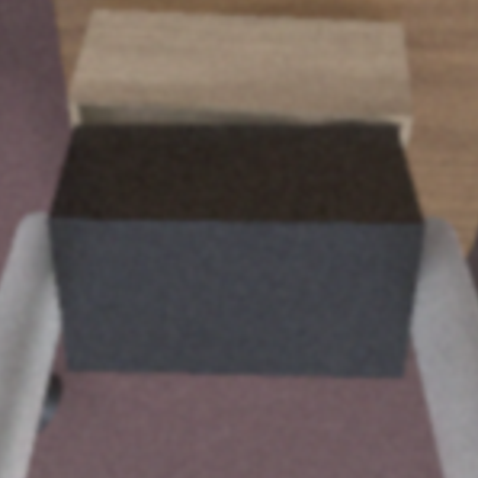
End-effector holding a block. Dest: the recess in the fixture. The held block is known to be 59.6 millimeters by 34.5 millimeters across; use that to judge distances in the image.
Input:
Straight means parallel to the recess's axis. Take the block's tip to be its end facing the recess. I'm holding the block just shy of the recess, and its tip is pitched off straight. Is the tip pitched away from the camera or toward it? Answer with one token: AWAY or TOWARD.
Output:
AWAY

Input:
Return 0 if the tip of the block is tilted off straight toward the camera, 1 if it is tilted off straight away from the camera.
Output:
1

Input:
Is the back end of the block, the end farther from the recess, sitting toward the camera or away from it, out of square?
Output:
Toward the camera

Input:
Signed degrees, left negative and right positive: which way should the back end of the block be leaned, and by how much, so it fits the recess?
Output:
-3°
